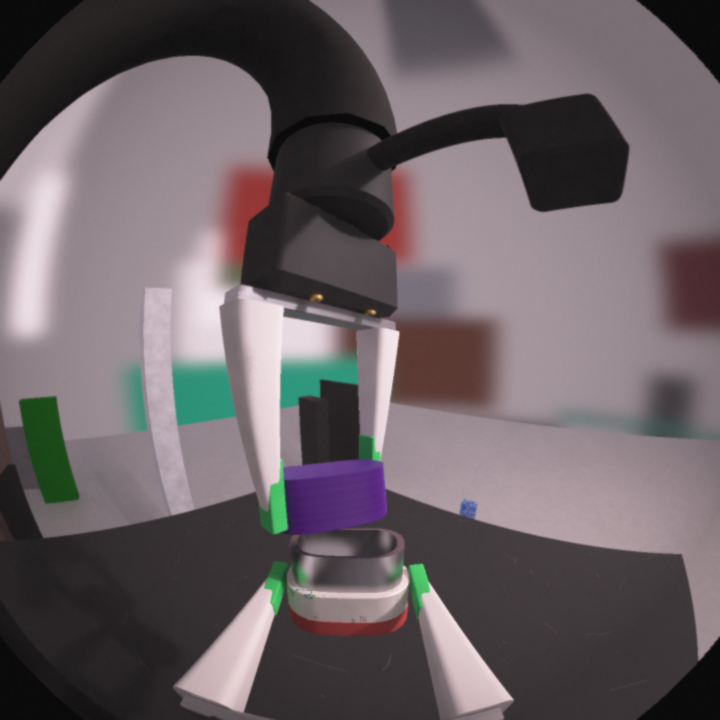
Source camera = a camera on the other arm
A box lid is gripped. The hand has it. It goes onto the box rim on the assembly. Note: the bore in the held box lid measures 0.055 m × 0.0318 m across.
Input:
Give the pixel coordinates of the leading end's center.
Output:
(328, 517)
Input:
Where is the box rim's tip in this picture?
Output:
(347, 541)
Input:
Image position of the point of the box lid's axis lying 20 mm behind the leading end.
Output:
(324, 478)
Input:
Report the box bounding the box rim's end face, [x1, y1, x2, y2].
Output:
[289, 527, 404, 558]
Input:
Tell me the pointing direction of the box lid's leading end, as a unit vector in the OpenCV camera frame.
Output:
[0.09, 0.98, -0.19]
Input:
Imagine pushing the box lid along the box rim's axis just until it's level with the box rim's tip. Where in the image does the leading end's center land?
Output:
(329, 537)
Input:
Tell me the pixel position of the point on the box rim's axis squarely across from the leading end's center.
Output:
(346, 521)
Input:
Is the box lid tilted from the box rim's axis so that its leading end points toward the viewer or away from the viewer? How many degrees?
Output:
toward, 3°
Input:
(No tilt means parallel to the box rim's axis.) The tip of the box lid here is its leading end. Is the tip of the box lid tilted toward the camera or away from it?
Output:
toward
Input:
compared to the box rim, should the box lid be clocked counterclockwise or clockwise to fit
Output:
clockwise
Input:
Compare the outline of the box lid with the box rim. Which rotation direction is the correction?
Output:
Clockwise
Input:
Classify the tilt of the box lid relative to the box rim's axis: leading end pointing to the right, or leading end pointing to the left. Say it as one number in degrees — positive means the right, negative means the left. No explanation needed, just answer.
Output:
5
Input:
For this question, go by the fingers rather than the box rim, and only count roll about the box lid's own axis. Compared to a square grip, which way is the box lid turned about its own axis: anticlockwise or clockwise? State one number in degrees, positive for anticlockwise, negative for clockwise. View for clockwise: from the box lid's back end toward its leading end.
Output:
-30
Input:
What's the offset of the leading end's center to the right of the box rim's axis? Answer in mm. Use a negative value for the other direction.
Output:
-8.6
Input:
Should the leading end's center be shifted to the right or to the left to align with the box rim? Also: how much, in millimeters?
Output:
right, 8.6 mm
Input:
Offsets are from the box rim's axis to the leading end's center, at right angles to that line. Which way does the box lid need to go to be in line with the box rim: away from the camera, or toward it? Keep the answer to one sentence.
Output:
It needs to go toward the camera.
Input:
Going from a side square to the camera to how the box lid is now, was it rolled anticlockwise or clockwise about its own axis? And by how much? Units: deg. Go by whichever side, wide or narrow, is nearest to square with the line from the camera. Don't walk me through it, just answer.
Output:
anticlockwise, 11°
